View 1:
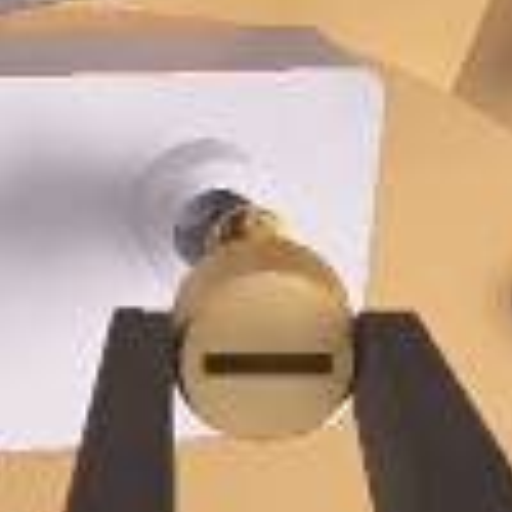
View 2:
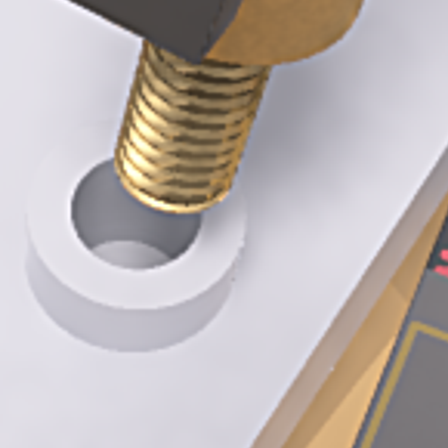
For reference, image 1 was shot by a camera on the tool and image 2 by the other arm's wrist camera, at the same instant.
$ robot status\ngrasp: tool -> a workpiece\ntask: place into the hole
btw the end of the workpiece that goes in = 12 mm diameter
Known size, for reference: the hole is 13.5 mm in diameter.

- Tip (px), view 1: (249,242)
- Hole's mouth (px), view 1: (216,231)
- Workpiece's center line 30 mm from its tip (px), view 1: (263,338)
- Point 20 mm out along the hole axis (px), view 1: (255,288)
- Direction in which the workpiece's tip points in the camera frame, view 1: [-0.01, -0.34, 0.94]
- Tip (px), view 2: (172,169)
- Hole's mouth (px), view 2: (136,211)
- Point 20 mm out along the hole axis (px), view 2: (151,99)
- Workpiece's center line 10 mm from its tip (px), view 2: (195,95)
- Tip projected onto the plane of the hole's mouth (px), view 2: (161,236)
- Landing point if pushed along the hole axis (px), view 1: (225,208)
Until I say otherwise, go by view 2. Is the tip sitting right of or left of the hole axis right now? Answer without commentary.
Right
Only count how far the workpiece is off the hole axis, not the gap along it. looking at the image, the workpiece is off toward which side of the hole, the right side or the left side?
the right side
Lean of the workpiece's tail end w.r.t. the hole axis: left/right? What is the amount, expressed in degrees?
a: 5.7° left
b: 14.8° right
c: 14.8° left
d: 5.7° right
d
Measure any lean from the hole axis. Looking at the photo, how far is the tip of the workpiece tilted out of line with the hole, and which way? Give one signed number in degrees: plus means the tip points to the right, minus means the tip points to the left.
-5.7°
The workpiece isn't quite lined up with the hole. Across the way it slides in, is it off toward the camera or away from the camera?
toward
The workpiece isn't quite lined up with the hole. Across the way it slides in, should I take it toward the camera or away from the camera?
away
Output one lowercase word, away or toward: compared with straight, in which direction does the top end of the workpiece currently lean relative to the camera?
away
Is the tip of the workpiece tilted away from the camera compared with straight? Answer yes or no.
no
